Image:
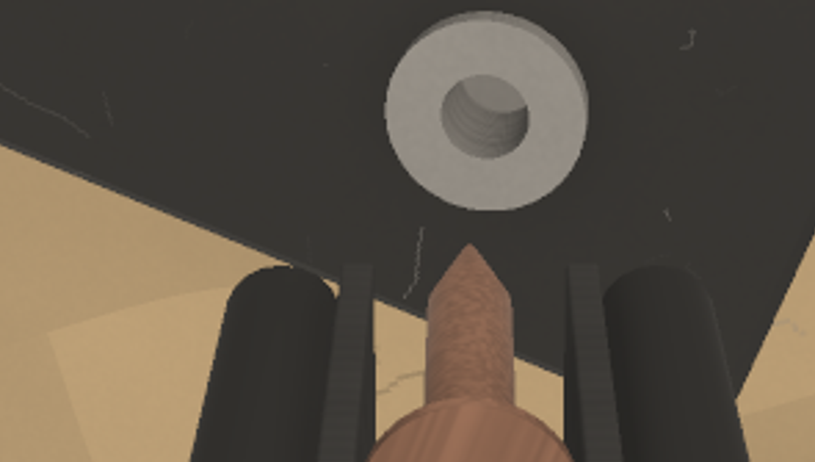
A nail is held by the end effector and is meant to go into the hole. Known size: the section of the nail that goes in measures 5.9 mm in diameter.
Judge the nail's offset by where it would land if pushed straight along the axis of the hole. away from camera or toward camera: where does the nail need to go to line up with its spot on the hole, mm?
toward camera, 2.9 mm

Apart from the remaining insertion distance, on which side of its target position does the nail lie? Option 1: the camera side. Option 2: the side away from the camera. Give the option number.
2

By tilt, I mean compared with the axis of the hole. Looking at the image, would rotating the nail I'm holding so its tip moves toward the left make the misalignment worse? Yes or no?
Yes

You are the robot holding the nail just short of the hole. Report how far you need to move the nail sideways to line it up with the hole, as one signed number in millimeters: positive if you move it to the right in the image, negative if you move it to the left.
-2.5 mm

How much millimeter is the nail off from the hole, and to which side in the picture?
2.5 mm to the right

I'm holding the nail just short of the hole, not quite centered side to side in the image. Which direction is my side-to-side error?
Rightward.
